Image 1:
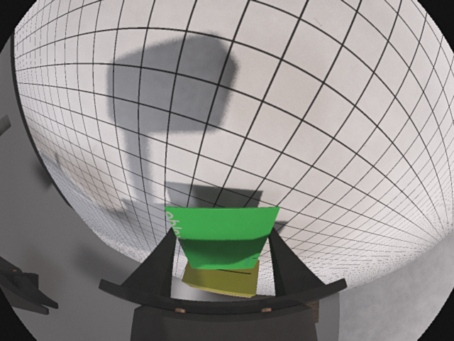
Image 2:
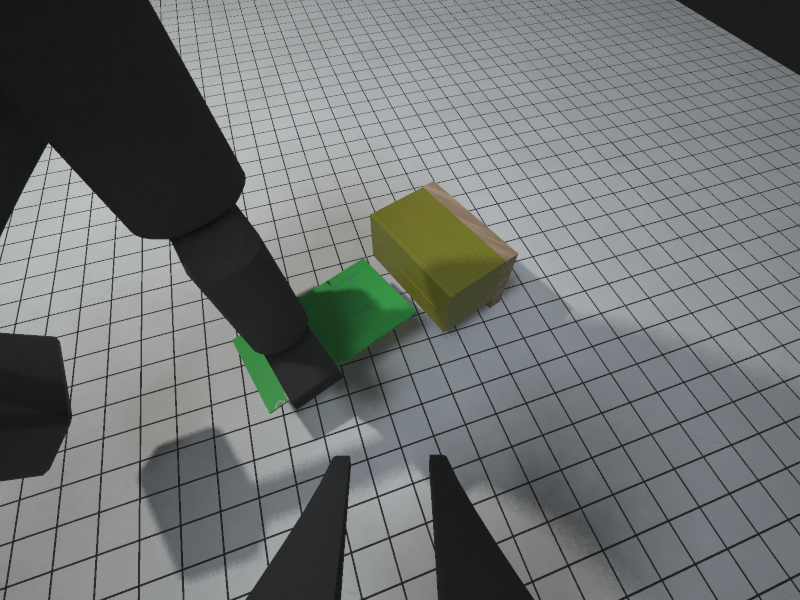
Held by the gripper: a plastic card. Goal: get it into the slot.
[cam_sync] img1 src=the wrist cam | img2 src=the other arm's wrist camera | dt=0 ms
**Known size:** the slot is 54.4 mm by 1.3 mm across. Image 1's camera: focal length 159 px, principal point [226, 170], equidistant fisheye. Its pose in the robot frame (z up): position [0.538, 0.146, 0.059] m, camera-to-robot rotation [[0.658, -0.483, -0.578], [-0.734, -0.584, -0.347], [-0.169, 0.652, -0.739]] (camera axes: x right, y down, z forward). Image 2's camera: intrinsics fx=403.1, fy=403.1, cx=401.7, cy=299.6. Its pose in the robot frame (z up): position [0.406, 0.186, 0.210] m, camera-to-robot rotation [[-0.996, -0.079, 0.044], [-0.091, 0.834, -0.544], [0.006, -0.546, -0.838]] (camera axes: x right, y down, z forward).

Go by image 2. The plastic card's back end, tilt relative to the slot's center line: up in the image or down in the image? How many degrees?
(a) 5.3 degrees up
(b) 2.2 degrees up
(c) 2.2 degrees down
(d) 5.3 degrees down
c

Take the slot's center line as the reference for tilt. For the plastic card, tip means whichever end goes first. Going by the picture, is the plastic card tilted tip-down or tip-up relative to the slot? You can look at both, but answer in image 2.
tip-up

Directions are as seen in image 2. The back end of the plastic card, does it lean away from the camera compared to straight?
Yes

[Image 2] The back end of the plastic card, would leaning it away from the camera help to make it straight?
No

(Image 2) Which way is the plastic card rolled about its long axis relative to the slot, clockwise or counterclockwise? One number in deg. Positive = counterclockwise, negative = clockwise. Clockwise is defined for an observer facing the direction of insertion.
10.9

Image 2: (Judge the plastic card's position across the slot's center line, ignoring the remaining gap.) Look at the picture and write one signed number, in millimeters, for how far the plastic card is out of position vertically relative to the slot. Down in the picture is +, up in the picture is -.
-1.4 mm

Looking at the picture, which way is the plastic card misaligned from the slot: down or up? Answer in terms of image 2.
Up
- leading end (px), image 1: [222, 269]
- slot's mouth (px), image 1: [222, 270]
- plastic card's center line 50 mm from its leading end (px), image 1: [222, 244]
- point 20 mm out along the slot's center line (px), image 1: [221, 265]
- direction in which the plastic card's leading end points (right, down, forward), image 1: [-0.02, 0.80, 0.59]
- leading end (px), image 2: [388, 283]
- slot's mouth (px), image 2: [405, 275]
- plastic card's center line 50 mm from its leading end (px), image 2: [311, 333]
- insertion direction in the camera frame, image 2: [0.80, -0.50, 0.33]
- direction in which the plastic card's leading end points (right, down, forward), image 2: [0.80, -0.54, 0.25]
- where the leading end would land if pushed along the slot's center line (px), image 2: [405, 273]
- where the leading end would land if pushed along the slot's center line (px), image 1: [223, 271]
